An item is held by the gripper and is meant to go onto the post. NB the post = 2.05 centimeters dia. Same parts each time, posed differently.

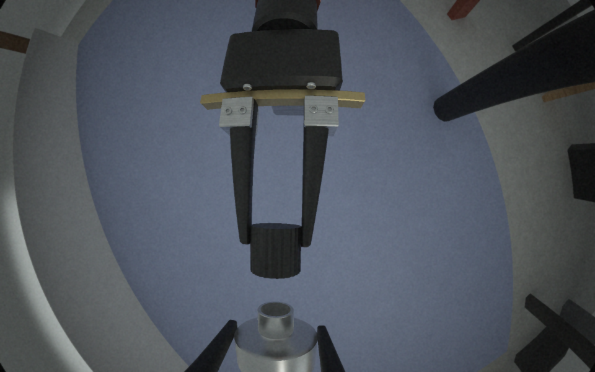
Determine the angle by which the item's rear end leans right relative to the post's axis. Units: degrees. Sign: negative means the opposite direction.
0
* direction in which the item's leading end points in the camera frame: [-0.02, 1.00, -0.07]

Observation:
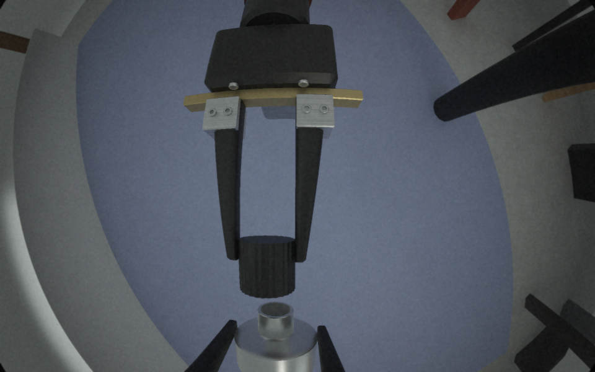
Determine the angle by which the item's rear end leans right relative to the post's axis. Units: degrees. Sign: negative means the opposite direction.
-1
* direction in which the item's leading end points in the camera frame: [0.00, 0.99, -0.10]
